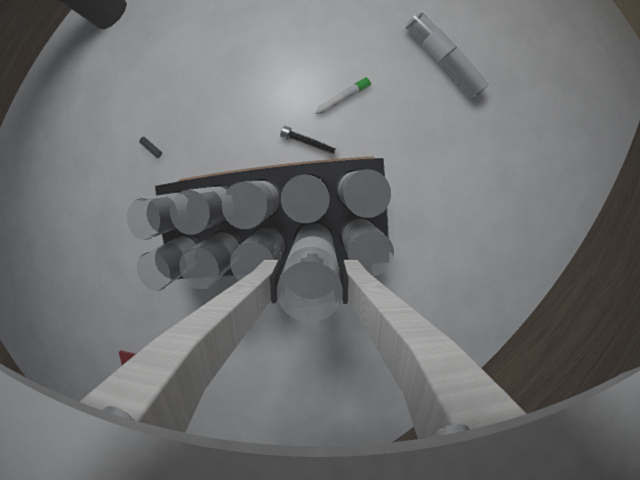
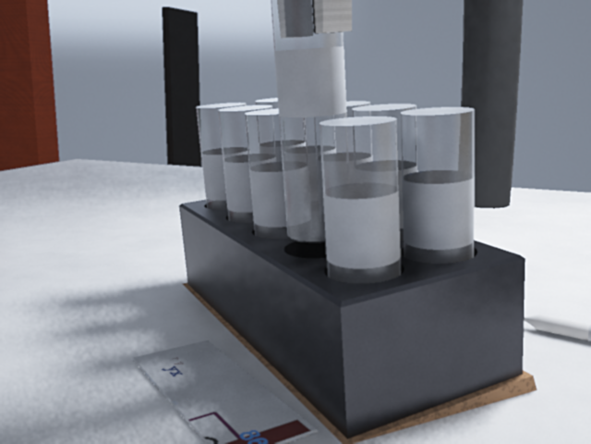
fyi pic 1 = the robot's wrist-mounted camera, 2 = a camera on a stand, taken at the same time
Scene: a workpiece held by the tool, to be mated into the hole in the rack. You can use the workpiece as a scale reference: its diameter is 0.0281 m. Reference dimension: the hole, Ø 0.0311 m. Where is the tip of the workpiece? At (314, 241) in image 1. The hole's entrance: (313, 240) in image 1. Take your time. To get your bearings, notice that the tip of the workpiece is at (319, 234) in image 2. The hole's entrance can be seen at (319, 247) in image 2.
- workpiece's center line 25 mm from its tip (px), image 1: (313, 248)
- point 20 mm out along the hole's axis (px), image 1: (312, 245)
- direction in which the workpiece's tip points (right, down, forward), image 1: [0.00, -0.21, 0.98]
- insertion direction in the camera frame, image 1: [0.00, -0.21, 0.98]
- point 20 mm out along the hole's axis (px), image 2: (316, 202)
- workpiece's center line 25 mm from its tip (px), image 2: (316, 177)
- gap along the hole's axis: 6.1 mm
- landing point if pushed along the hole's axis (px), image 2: (320, 247)
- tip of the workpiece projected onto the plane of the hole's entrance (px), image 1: (314, 239)
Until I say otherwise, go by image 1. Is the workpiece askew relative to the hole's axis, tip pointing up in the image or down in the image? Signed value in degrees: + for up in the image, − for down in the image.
0
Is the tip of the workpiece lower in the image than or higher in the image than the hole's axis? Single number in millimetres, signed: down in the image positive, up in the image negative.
-0.3
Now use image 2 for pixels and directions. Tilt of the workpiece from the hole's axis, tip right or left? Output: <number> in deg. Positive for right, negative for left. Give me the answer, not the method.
0
